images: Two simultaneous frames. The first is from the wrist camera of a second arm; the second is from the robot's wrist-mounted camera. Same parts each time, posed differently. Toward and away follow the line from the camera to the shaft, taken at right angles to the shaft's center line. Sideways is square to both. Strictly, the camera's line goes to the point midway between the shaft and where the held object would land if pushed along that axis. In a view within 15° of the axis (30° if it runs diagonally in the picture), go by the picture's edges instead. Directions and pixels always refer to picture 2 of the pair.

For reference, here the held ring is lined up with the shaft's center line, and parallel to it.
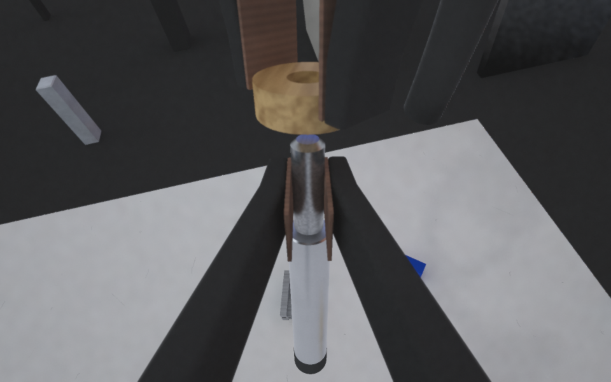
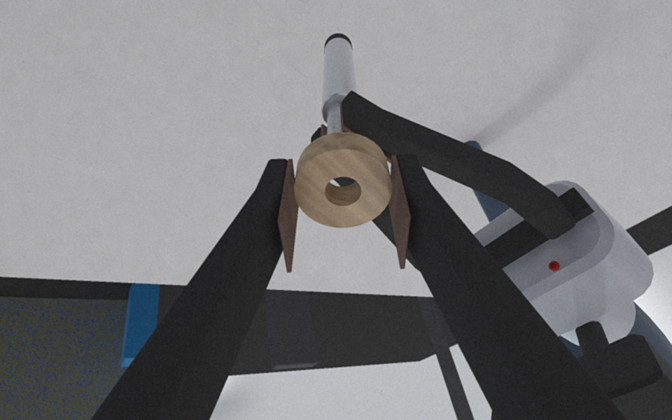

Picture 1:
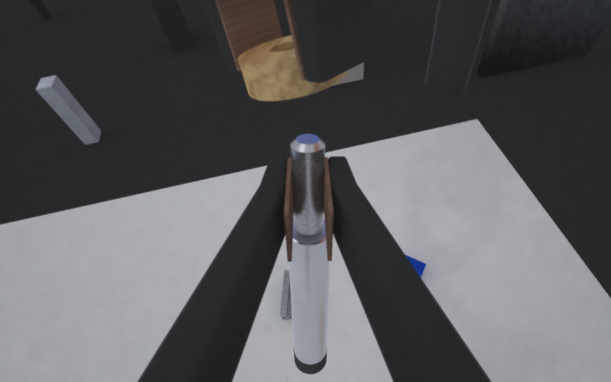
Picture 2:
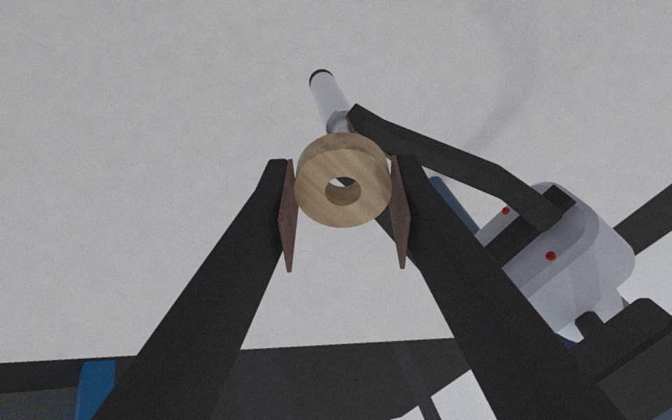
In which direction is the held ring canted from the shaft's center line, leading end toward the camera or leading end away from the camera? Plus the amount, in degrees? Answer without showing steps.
Toward, 5 deg
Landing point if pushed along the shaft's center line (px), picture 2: (335, 154)

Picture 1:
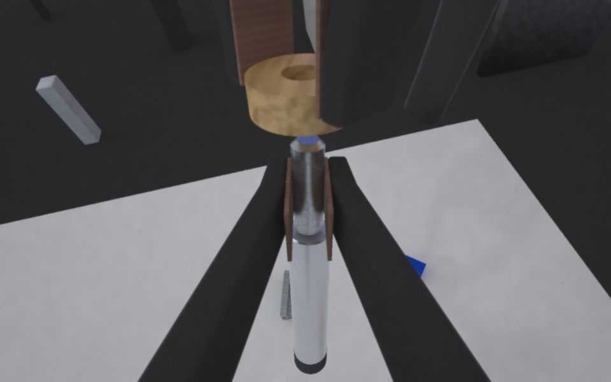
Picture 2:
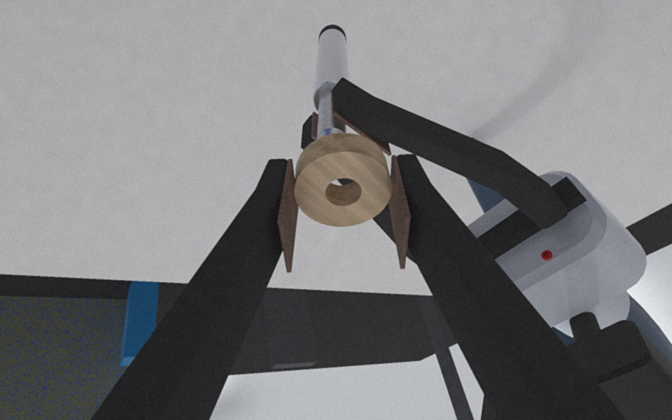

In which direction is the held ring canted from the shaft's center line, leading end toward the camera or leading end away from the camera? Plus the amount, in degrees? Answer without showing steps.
Toward, 3 deg
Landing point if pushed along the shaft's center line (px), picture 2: (341, 153)
